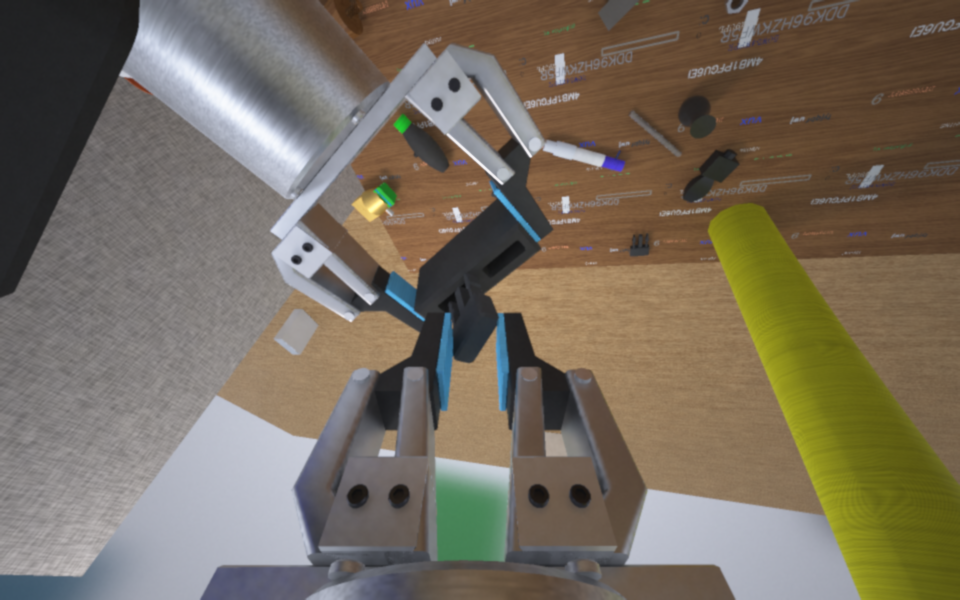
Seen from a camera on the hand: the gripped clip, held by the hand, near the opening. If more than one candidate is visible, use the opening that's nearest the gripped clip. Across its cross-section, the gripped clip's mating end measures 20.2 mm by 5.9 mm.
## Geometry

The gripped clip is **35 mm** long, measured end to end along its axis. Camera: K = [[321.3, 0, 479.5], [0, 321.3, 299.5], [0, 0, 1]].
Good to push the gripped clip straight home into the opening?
No. Swing the gripped clip's back end 6.1° left, pivoting on its leading end. Twist it 20.6° clockwise, as seen from its back end. Shift the gripped clip 2 mm left and 4 mm away from the camera. Then push it straight in.
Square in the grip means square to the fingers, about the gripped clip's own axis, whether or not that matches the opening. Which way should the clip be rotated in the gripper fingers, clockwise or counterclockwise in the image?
Counterclockwise
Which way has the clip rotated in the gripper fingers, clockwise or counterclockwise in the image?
Clockwise
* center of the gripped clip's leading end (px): (462, 290)
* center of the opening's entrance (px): (457, 297)
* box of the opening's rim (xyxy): [436, 279, 478, 313]
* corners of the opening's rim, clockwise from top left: (436, 306), (469, 279), (478, 288), (446, 313)
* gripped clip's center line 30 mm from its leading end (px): (474, 332)
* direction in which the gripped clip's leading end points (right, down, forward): [-0.20, -0.55, 0.81]
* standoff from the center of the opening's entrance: 1 mm
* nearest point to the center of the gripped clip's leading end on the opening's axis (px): (457, 298)
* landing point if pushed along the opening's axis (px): (462, 289)
